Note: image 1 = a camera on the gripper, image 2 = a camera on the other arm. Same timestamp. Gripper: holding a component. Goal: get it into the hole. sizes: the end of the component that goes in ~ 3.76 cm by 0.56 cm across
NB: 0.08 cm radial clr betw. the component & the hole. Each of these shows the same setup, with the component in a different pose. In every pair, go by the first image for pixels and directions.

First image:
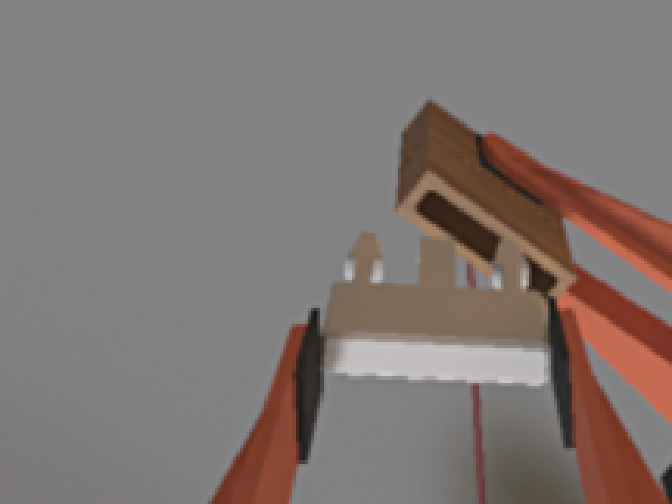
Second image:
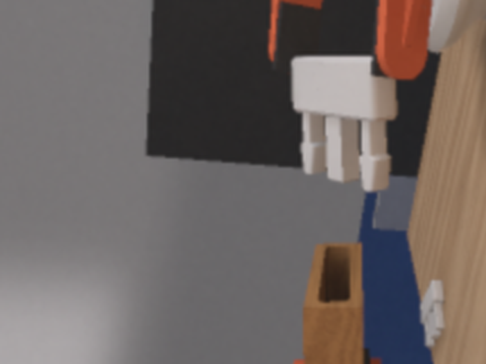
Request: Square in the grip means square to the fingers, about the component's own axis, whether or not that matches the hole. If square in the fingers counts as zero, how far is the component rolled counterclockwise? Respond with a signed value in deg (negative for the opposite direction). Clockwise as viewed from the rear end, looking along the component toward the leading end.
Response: -6.2
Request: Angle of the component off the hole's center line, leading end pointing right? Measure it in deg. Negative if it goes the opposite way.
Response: 0.9
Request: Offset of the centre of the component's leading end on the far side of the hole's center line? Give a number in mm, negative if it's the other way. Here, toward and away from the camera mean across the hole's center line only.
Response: -11.7
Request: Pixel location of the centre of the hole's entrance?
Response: (486, 244)

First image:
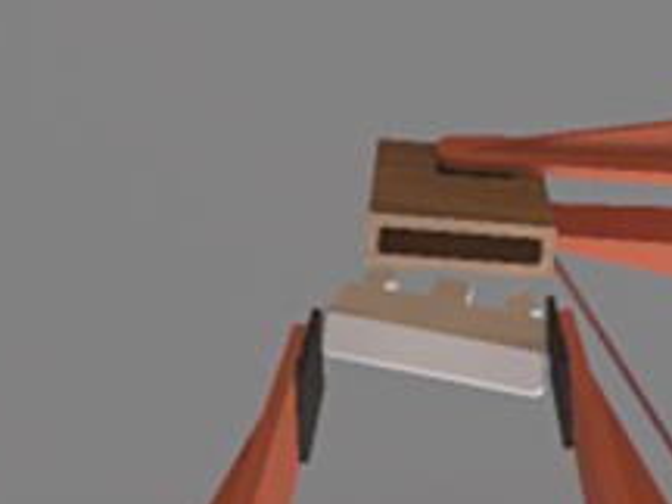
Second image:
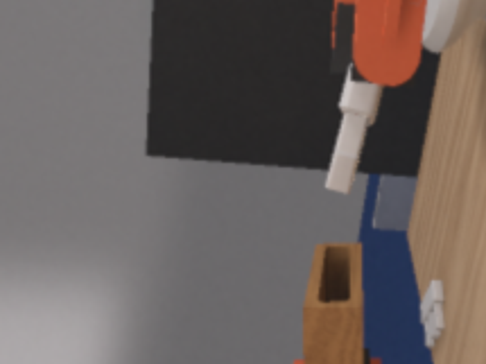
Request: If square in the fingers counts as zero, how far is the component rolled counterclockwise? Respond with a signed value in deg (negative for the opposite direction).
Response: -10.8
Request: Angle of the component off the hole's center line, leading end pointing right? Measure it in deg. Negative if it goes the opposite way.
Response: 7.5
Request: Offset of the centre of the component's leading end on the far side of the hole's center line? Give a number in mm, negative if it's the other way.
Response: -1.3
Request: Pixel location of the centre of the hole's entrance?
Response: (460, 246)
